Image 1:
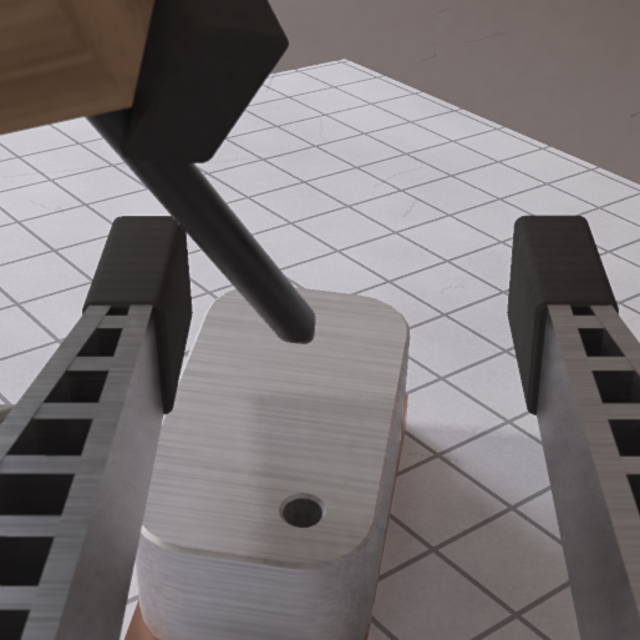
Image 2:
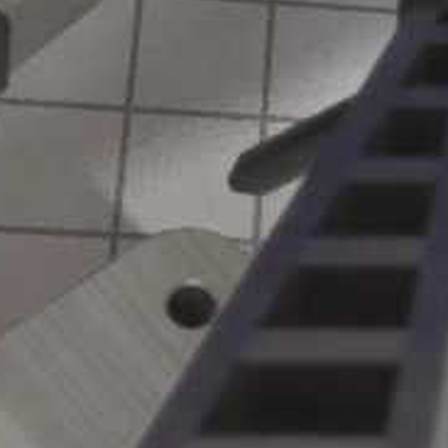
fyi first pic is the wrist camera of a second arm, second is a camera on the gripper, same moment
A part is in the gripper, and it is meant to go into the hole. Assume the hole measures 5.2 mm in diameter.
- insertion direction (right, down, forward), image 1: [-0.03, 0.80, 0.60]
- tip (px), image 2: (235, 182)
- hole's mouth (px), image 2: (192, 304)
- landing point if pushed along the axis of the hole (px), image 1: (302, 513)
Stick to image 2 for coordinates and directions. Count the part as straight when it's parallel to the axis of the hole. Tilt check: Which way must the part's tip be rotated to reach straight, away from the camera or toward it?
The tip must be rotated 8° away from the camera.
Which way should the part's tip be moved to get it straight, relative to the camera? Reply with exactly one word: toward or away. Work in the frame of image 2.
away
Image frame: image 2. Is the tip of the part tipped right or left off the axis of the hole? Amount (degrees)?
left, 31°
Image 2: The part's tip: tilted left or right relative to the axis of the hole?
left
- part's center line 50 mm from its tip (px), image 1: (68, 53)
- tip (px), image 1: (306, 335)
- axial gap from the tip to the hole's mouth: 29.5 mm
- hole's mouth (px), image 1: (302, 510)
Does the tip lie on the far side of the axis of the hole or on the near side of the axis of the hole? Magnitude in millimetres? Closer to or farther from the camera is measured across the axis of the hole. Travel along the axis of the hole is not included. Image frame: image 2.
far side, 0.5 mm
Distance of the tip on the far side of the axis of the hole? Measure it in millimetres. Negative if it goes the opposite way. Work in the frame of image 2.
0.5
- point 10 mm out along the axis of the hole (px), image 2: (204, 267)
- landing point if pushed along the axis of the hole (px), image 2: (195, 300)
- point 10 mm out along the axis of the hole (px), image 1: (303, 454)
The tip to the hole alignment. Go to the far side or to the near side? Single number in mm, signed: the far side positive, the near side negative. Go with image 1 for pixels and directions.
0.6
